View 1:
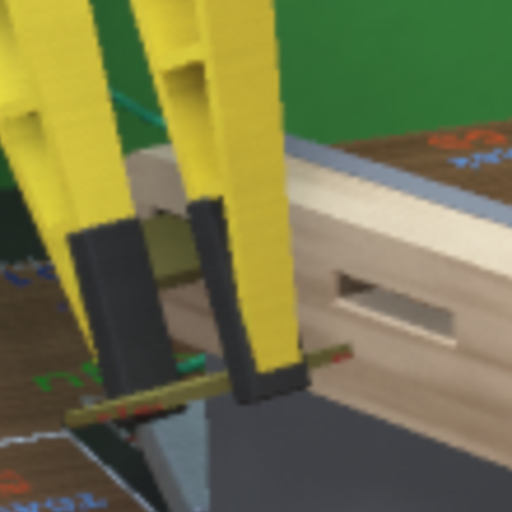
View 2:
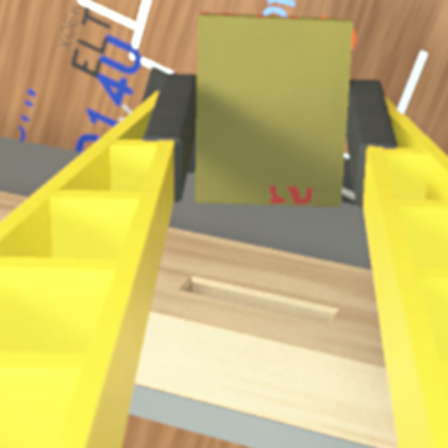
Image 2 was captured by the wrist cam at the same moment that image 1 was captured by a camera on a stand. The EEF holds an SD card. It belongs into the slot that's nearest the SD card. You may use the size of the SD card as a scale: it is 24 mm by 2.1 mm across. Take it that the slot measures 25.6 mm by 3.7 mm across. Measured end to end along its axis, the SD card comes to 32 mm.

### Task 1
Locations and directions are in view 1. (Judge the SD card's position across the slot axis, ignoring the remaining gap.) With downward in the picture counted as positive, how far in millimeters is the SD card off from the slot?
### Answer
+4 mm
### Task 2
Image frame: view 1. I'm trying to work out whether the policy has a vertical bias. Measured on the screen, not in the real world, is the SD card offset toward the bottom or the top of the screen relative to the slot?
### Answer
Bottom
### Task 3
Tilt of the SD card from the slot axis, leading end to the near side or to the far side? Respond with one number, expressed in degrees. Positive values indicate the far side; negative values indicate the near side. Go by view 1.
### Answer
0
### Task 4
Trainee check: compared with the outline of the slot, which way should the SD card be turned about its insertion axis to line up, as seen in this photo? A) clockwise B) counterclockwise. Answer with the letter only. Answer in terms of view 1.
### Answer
A
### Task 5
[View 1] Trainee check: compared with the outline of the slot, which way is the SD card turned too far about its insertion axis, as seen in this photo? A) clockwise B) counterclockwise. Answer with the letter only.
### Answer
B
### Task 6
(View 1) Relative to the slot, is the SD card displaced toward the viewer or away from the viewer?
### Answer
Away from the viewer
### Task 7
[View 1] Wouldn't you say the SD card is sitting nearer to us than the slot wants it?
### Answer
No
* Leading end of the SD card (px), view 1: (302, 360)
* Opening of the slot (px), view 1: (392, 307)
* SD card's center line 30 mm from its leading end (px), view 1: (124, 408)
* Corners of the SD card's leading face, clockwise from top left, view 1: (251, 363), (351, 342), (355, 357), (255, 377)
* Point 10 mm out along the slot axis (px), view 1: (335, 323)
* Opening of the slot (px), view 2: (257, 299)
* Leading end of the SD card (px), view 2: (268, 202)
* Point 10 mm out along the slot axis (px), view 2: (259, 245)
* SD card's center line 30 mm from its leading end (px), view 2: (275, 29)
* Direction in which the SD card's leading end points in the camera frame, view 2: [-0.05, 0.95, 0.31]
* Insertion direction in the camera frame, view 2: [-0.04, 0.95, 0.30]
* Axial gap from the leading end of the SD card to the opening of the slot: 16 mm
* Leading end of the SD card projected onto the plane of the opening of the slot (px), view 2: (265, 287)
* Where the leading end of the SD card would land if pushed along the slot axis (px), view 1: (393, 335)
